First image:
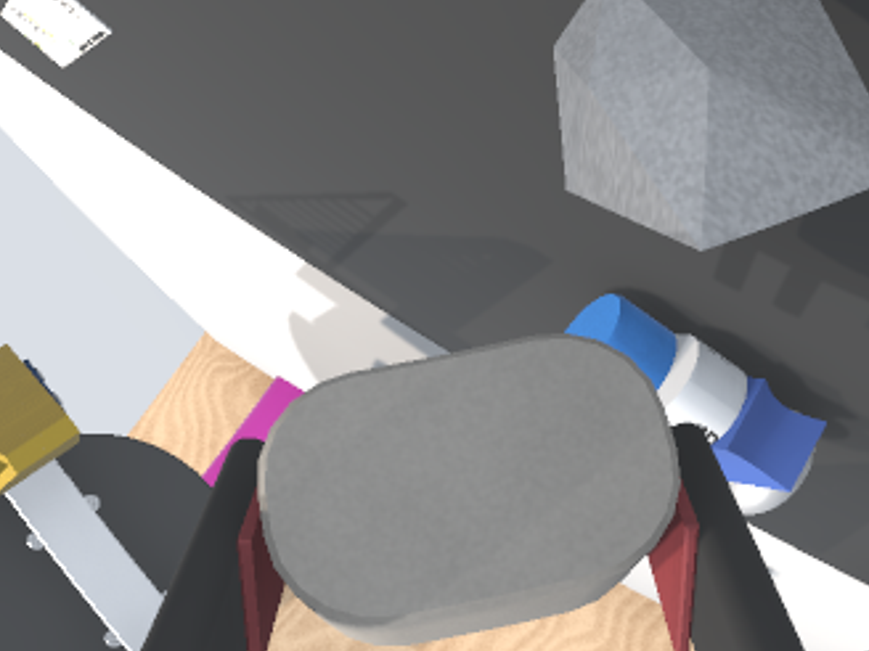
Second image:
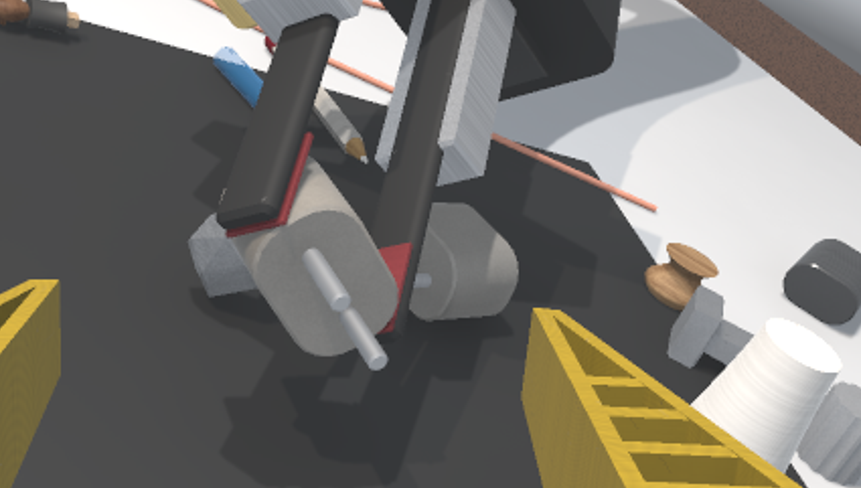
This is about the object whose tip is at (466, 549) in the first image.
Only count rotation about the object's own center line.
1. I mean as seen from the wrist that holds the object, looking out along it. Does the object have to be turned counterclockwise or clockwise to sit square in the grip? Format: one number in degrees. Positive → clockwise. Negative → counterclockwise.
10.6
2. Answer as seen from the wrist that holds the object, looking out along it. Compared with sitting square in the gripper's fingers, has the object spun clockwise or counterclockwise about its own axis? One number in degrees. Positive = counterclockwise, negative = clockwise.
10.6
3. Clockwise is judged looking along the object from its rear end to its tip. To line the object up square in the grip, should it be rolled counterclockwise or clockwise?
Clockwise
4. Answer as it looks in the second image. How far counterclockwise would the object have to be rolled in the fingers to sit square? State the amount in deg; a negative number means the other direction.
10.6
